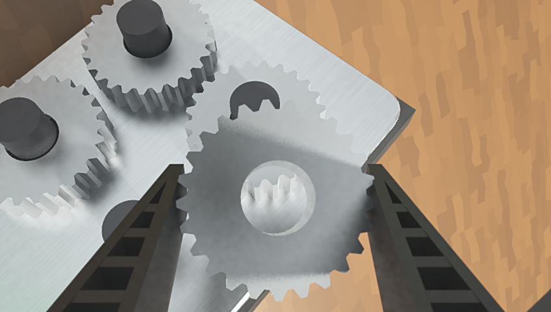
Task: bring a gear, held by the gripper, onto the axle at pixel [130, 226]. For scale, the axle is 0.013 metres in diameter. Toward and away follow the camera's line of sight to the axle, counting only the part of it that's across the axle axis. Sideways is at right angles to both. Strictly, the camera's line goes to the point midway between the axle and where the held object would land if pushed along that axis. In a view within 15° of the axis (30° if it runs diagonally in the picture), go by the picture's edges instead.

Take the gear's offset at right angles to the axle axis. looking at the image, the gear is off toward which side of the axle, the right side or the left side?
the right side
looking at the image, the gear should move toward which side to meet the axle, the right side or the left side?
the left side
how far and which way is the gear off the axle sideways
31 mm right
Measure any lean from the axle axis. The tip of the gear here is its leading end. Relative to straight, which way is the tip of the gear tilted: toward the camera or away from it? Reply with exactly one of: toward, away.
away
